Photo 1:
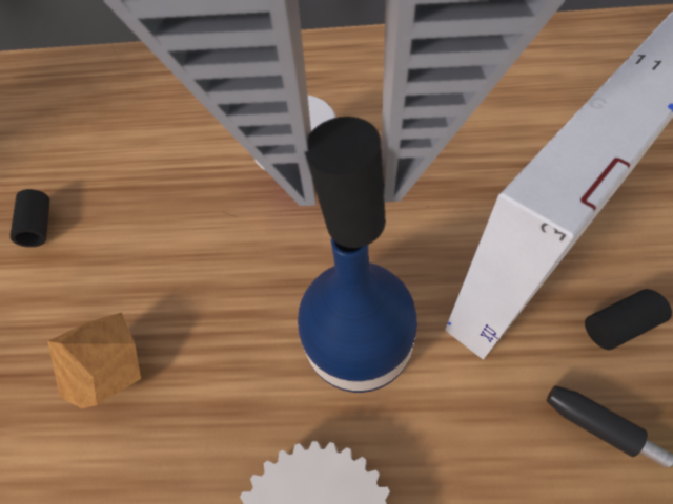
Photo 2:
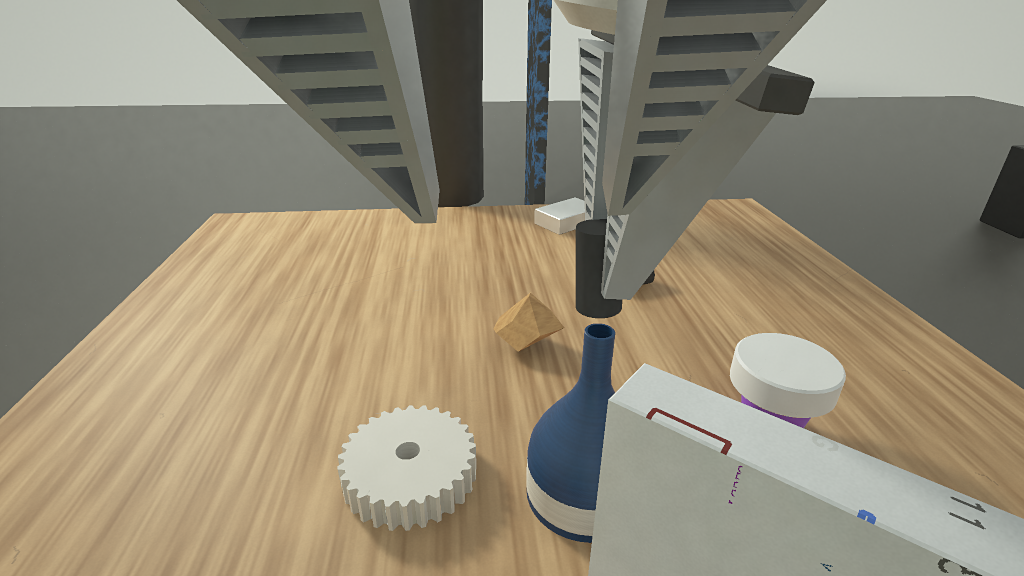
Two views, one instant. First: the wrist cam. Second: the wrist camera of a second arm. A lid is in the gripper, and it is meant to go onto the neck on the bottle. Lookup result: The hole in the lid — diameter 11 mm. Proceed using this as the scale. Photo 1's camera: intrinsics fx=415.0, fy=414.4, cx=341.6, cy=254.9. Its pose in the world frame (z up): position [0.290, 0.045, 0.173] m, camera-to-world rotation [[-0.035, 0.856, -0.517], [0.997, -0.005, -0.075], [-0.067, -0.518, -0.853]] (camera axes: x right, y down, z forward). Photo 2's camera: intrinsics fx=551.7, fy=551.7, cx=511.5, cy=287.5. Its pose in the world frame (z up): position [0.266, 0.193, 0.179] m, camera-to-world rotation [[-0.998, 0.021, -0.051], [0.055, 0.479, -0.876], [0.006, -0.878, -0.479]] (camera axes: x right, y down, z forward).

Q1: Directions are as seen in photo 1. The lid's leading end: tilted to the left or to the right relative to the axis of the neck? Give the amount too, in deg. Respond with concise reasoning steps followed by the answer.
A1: Leading end at x=355, y=222
20 mm back along its center line: x=346, y=170
If it were straight, that would be at x=352, y=166
The difference has a component of 5.8 px to the left
At about 4.78 px/mm, that's 5.8 / 4.78 = 1.2 mm
Its top leans asin(1.2 / 20) = 3° that way, so its leading end points to the right
Final answer: right, 3°

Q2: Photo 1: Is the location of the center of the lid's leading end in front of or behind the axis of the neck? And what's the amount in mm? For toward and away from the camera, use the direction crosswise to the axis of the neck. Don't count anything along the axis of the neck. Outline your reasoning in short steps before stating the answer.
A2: Photo 1: leading end at x=355, y=222, neck at x=349, y=239
Photo 2: leading end at x=598, y=307, neck at x=599, y=331
Let g be the gap along the axis, d the offset away from photo 1's camera, and s the offset to the right in photo 1
s ≈ 2.0 mm
In photo 1 it looks 4.2 mm out along the axis: 0.55 g + 0.83 d - 0.01 s = 4.2
In photo 2 it looks 7.5 mm out along the axis: 0.84 g + 0.18 d - 0.51 s = 7.5
Solving: g = 10.6 mm, d = -1.9 mm
Final answer: in front, 1.9 mm

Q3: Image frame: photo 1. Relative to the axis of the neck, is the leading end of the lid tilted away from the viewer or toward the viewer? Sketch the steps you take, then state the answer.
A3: Leading end at x=355, y=222
20 mm back along its center line: x=346, y=170
If it were straight, that would be at x=352, y=166
The difference has a component of 3.2 px toward the viewer
At about 3.56 px/mm, that's 3.2 / 3.56 = 0.9 mm
Its top leans asin(0.9 / 20) = 3° that way, so its leading end points away from the viewer
Final answer: away
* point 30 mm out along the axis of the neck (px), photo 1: x=342, y=162
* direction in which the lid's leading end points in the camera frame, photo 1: [0.12, 0.47, 0.87]
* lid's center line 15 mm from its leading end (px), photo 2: x=599, y=265
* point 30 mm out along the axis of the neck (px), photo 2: x=607, y=250
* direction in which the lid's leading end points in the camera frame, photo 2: [0.05, 0.90, 0.43]
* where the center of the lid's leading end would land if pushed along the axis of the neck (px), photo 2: x=596, y=334
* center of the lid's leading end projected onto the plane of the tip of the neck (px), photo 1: x=357, y=244
